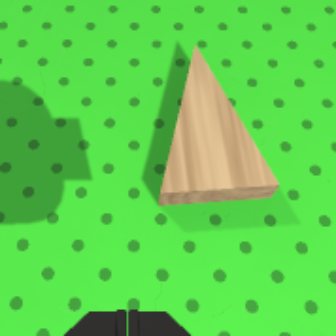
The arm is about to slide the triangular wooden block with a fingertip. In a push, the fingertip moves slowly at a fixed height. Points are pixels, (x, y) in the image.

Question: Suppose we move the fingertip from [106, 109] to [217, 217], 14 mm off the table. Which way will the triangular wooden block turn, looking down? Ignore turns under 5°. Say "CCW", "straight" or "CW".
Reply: CCW
